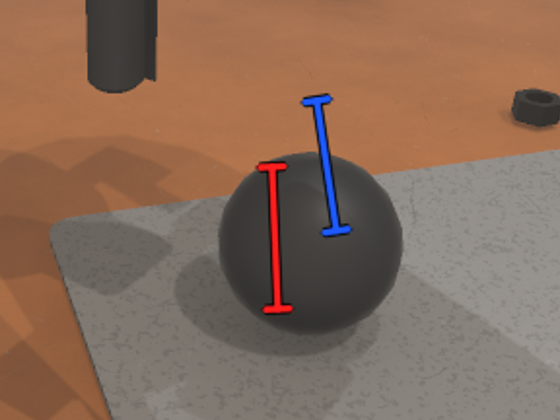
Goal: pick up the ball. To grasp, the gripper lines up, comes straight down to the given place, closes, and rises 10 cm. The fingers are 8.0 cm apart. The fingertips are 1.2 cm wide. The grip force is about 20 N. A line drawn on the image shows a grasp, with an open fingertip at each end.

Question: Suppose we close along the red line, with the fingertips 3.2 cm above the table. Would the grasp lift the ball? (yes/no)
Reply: yes
